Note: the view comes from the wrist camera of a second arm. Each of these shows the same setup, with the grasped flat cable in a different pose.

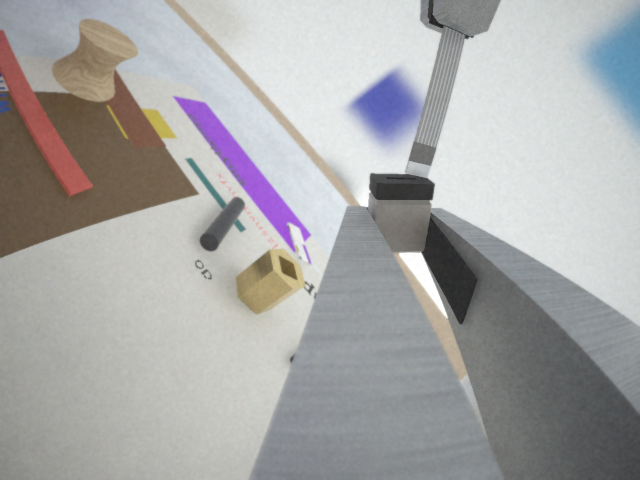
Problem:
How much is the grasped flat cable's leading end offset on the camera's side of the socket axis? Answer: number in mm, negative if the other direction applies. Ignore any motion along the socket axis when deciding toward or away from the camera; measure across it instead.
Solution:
-1.7

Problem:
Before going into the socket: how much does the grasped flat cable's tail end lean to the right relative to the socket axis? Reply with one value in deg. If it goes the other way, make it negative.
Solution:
+11

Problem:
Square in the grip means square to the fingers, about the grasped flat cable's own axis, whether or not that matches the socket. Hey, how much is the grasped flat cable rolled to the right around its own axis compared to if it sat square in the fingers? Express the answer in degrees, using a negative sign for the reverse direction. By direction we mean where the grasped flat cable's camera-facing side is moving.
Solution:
+12

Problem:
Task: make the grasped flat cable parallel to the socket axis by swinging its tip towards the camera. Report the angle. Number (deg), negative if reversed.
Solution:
-5

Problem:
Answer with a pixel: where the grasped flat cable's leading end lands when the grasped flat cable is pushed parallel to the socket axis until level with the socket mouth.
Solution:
(415, 178)

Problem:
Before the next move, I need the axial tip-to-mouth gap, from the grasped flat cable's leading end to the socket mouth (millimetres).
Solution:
1.0

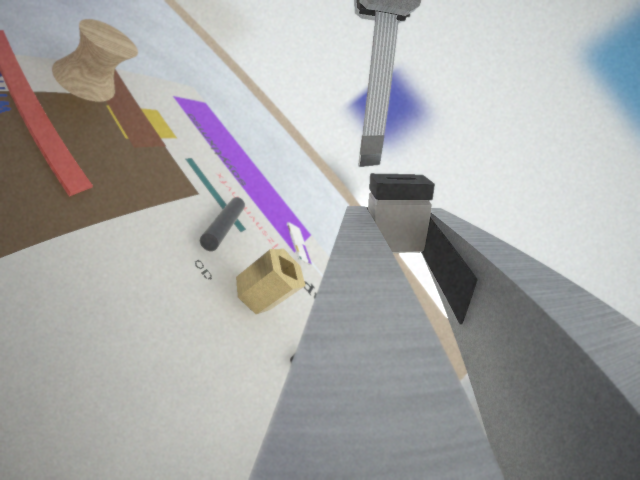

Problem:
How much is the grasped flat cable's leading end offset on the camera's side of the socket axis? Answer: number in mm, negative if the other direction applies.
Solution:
-4.0

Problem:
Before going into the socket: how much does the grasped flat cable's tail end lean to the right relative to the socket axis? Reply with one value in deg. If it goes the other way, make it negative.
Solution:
+5

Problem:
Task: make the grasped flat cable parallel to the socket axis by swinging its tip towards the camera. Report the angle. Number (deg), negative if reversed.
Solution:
+4

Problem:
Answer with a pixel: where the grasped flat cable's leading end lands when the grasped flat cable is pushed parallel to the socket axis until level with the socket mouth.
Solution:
(368, 171)

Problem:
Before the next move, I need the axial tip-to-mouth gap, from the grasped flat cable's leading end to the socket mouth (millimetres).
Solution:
2.1

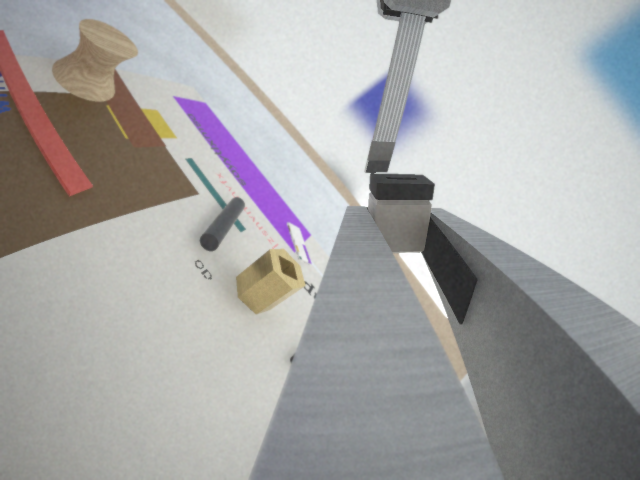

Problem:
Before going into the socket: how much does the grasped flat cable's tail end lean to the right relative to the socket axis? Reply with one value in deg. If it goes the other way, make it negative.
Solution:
+11

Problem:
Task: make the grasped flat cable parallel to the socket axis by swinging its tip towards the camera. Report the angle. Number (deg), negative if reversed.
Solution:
+6

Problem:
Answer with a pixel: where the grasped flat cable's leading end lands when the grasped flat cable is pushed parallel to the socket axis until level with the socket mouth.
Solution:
(375, 176)

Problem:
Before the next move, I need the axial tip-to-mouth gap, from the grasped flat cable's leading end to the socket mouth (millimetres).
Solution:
1.3

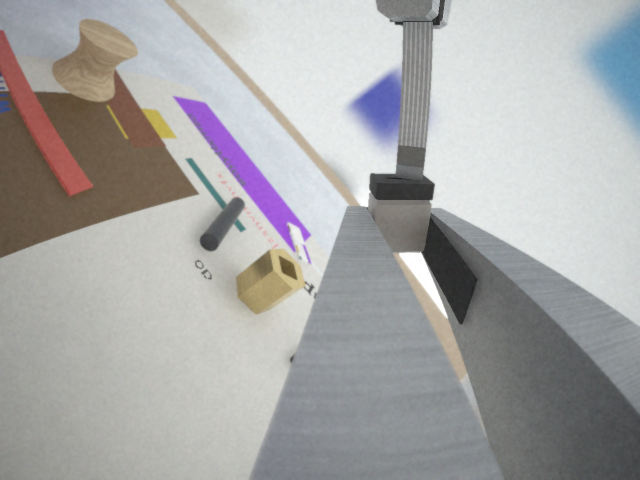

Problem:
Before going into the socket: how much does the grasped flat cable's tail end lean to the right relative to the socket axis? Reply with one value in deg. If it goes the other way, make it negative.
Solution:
0

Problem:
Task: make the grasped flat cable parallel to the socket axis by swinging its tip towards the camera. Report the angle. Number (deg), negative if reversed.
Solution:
0

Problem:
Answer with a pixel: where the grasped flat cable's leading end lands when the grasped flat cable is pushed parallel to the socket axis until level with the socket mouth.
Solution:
(408, 179)

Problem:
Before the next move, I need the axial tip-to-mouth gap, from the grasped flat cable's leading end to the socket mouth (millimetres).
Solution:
0.2

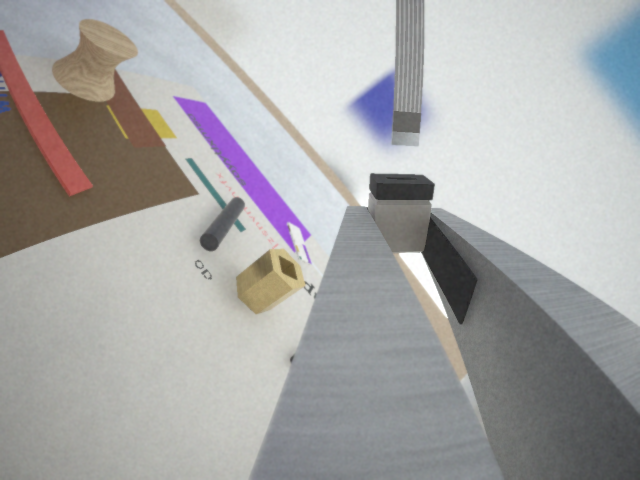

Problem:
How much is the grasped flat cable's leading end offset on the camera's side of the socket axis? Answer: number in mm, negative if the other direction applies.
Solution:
0.0

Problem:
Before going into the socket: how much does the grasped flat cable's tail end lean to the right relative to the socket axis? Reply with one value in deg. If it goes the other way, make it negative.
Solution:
0

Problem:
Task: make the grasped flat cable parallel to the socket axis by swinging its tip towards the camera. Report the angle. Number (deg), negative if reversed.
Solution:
0

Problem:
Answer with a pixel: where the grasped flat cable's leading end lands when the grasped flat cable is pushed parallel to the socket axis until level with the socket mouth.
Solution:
(402, 178)

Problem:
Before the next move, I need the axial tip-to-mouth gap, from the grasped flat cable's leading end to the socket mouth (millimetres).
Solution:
10.2

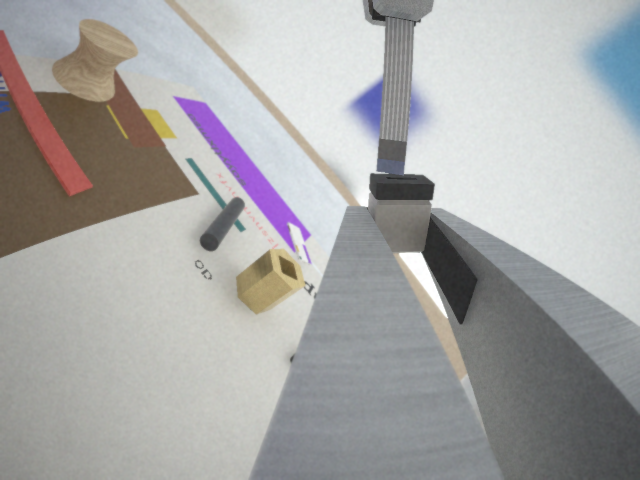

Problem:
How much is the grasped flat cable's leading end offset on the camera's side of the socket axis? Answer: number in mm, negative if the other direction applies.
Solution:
+1.2

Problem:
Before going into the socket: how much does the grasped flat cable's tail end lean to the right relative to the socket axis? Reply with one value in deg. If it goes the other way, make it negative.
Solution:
+1

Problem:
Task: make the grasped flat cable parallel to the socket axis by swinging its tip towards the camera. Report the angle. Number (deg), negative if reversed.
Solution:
-6

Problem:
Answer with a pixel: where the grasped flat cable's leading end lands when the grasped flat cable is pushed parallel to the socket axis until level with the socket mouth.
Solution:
(389, 178)

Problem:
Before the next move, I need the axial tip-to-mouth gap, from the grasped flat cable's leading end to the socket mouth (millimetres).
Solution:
1.5

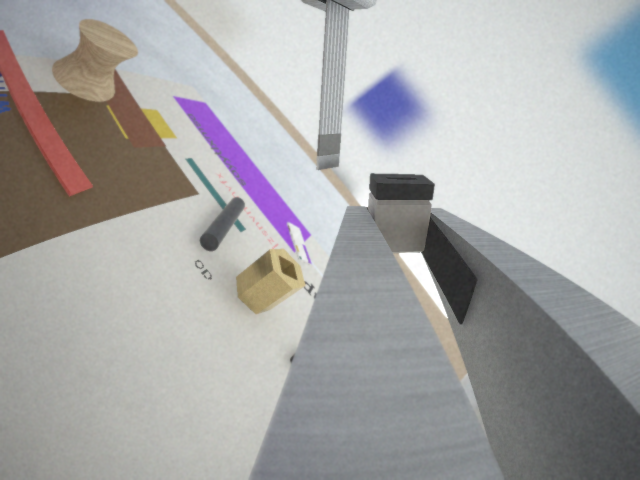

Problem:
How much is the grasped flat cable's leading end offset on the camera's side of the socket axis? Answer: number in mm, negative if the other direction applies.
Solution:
+5.0

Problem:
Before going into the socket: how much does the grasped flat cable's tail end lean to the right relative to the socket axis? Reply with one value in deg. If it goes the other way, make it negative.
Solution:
+3

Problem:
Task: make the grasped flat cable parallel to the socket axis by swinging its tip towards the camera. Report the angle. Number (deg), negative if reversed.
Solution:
-1

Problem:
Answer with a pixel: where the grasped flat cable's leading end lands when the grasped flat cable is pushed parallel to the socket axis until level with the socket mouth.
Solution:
(327, 178)

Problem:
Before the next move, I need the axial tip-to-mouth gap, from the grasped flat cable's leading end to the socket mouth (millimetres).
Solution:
3.0

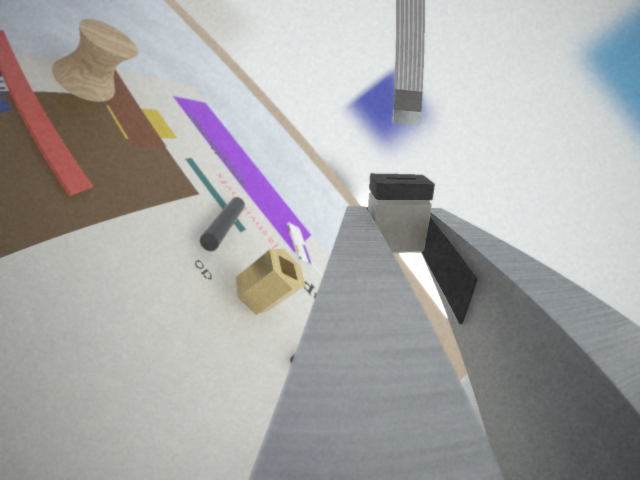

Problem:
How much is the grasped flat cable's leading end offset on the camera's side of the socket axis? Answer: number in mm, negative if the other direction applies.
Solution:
0.0

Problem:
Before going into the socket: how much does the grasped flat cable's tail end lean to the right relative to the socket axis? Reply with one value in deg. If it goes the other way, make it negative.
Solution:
0

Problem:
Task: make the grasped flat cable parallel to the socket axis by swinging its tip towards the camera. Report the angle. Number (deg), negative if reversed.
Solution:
0

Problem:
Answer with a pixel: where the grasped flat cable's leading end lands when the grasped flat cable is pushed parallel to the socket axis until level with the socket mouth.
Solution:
(402, 178)

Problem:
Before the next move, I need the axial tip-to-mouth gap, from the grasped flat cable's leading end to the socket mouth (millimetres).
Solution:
16.5
